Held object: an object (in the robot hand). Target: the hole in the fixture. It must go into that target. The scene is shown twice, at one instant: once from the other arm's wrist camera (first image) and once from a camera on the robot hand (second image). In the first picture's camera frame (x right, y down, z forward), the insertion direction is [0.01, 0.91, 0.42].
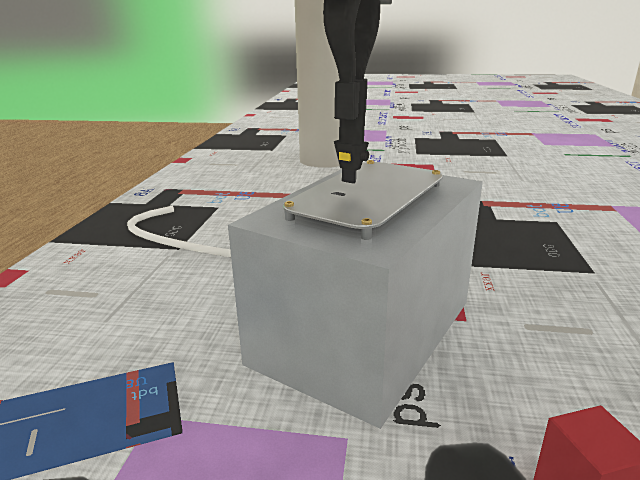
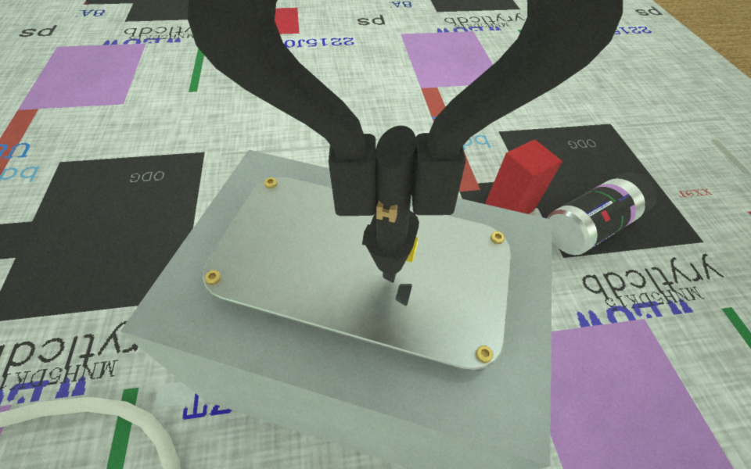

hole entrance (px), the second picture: [403, 293]
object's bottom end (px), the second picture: [390, 271]
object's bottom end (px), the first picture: [349, 181]
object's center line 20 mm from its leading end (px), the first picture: [351, 143]
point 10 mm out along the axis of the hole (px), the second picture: [406, 277]
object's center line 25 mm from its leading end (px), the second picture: [392, 221]
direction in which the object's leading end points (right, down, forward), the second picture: [0.01, 0.61, 0.79]
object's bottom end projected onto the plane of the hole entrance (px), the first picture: [349, 191]
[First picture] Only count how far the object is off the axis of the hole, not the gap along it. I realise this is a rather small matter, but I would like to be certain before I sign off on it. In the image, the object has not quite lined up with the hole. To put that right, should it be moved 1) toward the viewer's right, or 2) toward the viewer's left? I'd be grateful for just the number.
2
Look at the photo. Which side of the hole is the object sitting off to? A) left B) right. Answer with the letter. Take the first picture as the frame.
B
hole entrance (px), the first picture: [339, 193]
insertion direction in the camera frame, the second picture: [-0.04, 0.60, 0.80]
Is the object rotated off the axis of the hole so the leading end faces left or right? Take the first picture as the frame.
left
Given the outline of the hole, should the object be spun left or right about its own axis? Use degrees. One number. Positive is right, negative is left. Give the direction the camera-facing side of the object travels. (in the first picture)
0
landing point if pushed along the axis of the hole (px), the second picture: [389, 280]
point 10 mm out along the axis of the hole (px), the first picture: [339, 175]
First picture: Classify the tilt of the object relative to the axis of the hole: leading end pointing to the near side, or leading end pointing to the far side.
near side
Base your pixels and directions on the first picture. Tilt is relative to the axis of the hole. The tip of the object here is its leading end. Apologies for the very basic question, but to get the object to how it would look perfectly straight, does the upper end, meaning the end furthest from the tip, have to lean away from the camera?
No
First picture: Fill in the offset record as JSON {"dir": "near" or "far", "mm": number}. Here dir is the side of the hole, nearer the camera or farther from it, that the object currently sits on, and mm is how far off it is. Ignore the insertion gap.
{"dir": "far", "mm": 3.1}
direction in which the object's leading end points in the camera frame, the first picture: [-0.01, 0.92, 0.38]
